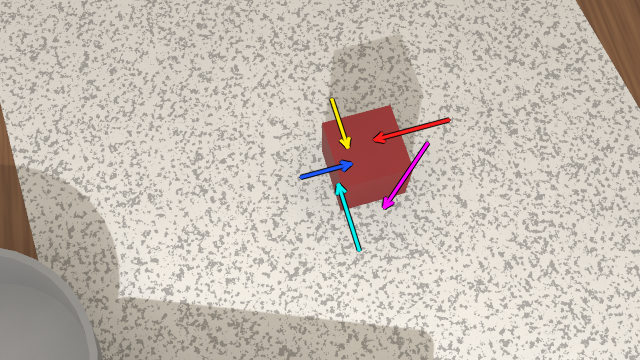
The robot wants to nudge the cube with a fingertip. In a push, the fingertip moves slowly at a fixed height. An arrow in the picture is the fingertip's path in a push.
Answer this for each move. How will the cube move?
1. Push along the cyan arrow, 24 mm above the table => It slides, and turns clockwise by about 20° (seen from above).
